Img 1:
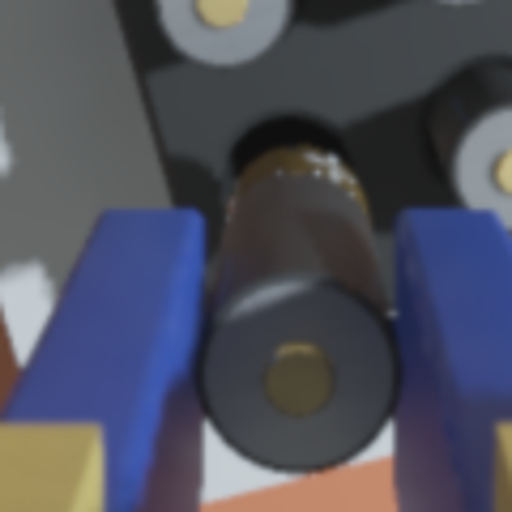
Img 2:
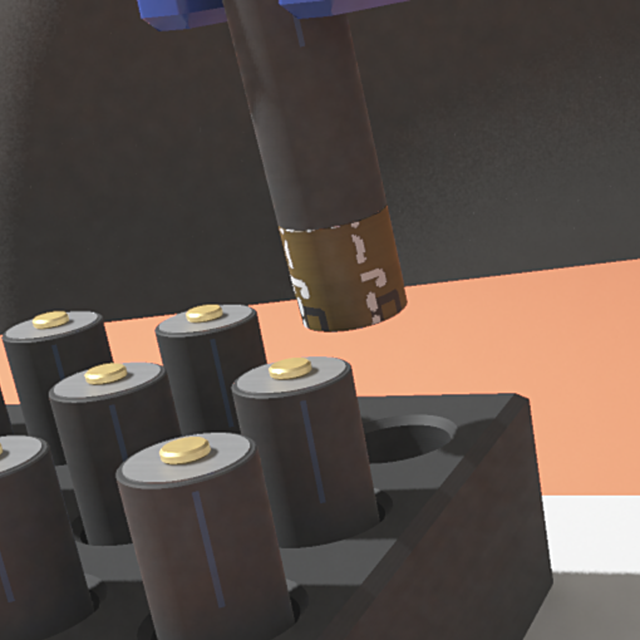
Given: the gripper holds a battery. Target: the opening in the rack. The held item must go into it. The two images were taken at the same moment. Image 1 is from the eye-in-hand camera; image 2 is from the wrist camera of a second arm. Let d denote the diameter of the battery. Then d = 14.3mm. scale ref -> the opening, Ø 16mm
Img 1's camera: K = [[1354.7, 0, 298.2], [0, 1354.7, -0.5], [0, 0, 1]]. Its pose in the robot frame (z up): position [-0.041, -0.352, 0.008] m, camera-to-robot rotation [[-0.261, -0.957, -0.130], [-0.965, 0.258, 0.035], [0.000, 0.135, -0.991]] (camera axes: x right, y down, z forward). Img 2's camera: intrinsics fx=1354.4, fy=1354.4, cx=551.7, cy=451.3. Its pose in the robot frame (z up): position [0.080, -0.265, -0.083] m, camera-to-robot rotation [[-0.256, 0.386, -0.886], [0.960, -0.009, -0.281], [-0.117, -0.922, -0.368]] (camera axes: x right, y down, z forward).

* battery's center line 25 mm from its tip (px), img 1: (297, 277)
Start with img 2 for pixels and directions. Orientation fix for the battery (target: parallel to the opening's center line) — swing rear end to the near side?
no
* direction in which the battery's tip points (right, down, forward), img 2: [0.15, 0.89, 0.42]
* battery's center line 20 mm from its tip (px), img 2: (322, 168)
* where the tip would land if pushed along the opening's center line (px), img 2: (378, 442)
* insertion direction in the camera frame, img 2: [0.12, 0.92, 0.37]
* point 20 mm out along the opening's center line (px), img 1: (287, 235)
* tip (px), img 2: (355, 314)
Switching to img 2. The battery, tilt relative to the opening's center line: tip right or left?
right
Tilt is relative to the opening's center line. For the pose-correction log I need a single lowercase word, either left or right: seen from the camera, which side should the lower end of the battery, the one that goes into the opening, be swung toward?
left
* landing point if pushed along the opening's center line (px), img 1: (297, 167)
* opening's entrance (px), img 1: (288, 183)
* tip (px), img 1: (297, 213)
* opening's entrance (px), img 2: (392, 438)
